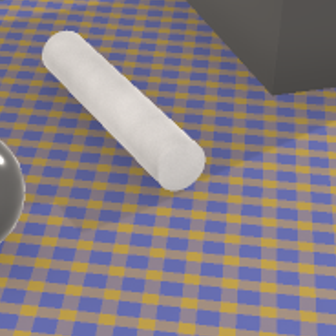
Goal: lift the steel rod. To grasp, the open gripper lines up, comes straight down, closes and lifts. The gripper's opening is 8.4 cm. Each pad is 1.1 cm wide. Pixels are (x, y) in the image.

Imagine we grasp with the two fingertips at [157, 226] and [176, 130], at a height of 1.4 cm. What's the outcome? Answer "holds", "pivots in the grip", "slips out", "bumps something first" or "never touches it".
bumps something first
